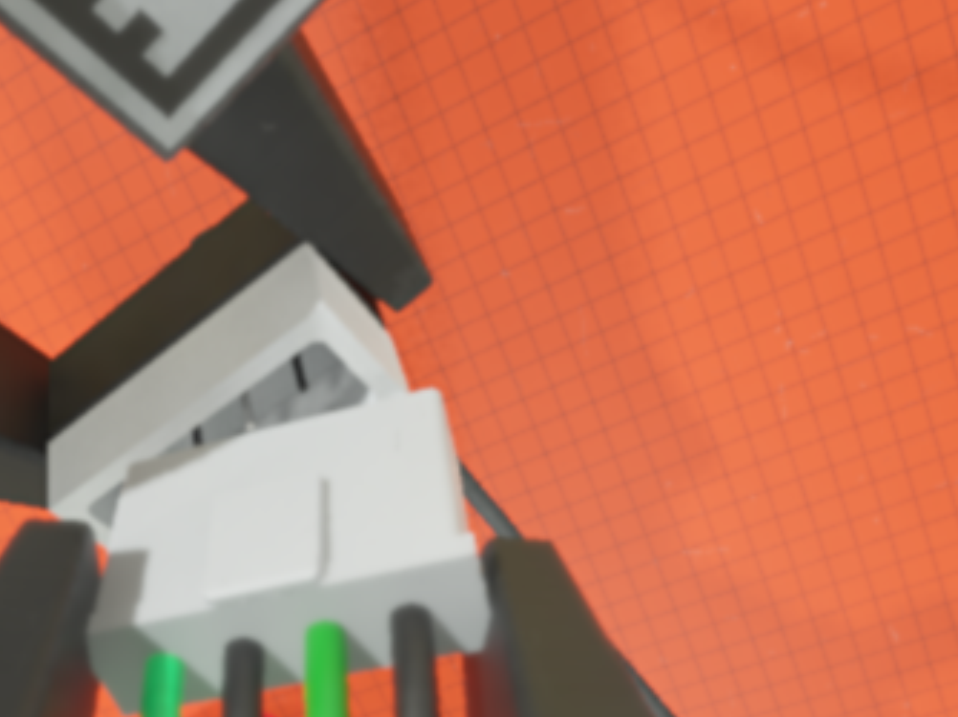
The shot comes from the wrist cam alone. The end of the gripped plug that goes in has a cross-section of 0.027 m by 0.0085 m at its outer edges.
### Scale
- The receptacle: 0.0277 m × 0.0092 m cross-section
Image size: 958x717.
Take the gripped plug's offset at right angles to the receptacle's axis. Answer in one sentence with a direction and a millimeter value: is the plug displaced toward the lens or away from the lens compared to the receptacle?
It is displaced 2.8 mm toward the lens.
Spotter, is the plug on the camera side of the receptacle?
Yes
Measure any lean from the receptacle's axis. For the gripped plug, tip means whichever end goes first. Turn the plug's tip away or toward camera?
toward
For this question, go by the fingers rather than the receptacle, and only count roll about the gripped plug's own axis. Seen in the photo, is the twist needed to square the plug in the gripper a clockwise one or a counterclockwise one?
It's a clockwise twist.
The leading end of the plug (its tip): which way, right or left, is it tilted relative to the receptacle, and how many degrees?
Right, 9°
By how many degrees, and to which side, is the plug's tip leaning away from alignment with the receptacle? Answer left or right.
9 degrees, right
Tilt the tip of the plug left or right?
Left
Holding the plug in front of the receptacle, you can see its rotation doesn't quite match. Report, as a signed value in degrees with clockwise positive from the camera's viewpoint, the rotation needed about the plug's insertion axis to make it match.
-21 degrees
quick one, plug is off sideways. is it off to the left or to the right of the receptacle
to the right
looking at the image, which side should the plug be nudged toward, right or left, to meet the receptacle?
left
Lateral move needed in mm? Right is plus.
-5.3 mm
